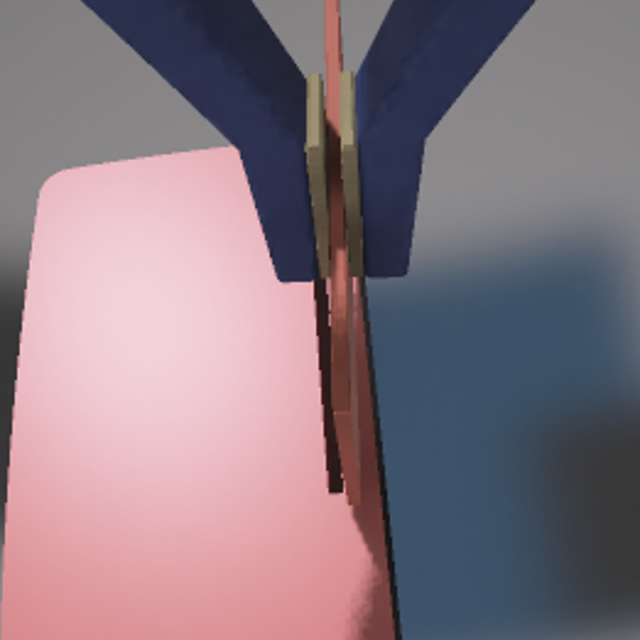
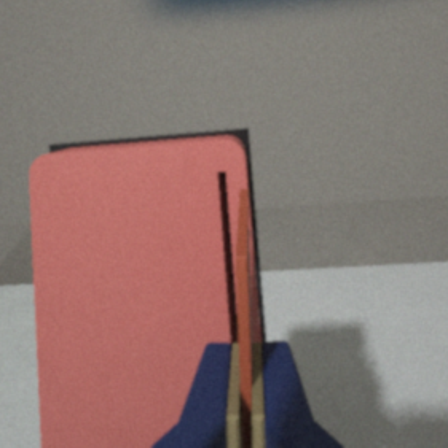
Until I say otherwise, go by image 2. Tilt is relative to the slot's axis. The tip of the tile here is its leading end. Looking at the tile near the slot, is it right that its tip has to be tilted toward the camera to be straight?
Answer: No

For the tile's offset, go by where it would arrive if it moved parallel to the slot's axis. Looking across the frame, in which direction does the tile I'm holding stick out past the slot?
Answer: To the right.

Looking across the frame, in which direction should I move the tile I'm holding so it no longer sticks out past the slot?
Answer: To the left.

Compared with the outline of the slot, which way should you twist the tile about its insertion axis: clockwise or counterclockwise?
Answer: Twist it counterclockwise.

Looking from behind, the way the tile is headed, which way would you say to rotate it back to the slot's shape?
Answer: Counterclockwise.

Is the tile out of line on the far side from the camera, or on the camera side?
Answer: On the far side from the camera, 2.6 mm.
